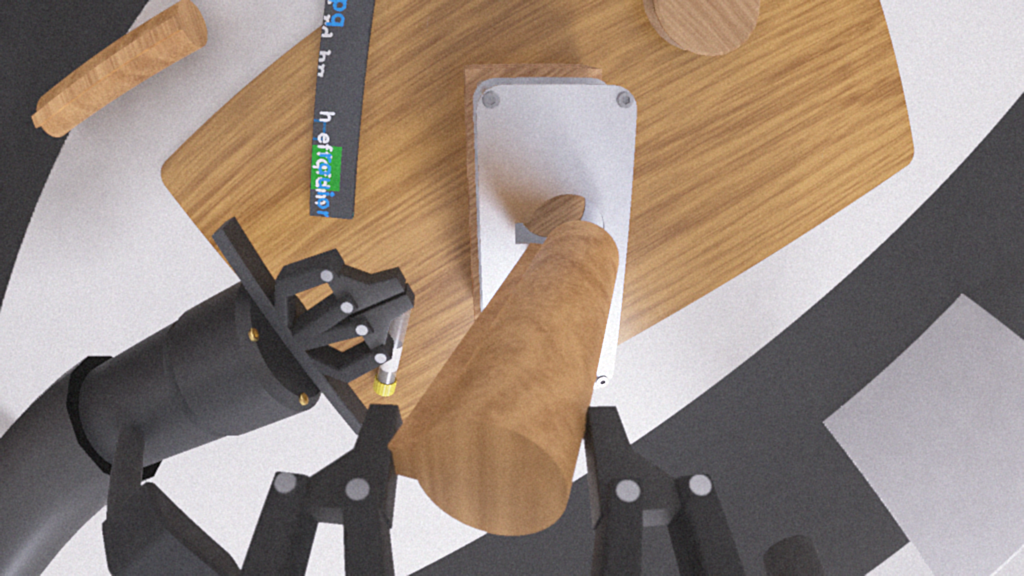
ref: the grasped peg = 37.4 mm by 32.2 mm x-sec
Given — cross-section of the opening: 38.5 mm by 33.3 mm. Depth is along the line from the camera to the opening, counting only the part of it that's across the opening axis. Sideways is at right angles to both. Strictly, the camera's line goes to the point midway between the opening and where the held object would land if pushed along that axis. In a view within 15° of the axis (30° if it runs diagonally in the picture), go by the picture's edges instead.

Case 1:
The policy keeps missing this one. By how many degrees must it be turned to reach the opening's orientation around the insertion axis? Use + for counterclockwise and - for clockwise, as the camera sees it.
1.7°
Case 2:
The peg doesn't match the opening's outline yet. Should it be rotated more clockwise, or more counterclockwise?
It should be rotated more counterclockwise.
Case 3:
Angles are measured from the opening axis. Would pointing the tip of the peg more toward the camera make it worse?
No
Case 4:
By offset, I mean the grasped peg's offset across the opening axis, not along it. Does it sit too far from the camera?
Yes.
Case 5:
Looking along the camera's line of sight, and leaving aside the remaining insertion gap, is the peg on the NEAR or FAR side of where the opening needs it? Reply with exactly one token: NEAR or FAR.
FAR
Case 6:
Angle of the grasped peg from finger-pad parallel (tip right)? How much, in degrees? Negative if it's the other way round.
16.5
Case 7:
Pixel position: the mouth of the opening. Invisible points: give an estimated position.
(566, 231)
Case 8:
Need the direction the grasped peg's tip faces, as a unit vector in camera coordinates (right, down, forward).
[0.26, -0.40, 0.88]
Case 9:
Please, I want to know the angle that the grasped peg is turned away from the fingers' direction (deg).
24.7°
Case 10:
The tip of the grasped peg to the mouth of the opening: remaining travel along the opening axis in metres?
0.0115 m
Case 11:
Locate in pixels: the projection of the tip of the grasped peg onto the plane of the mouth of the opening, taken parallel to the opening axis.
(574, 247)
